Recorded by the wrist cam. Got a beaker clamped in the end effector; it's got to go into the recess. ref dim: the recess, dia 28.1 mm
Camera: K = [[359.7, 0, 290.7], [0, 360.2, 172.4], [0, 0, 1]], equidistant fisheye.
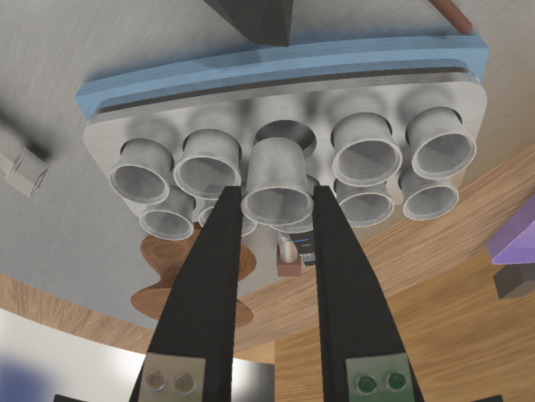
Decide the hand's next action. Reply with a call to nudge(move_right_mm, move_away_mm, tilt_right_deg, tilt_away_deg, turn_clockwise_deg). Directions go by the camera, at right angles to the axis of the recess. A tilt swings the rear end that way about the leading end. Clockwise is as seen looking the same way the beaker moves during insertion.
nudge(3.9, -4.8, -1, -3, 0)
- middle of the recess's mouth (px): (285, 143)
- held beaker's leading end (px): (276, 155)
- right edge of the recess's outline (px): (316, 143)
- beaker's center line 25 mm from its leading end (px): (277, 201)
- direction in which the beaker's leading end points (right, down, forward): [-0.04, -0.79, 0.61]
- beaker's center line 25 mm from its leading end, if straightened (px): (276, 200)
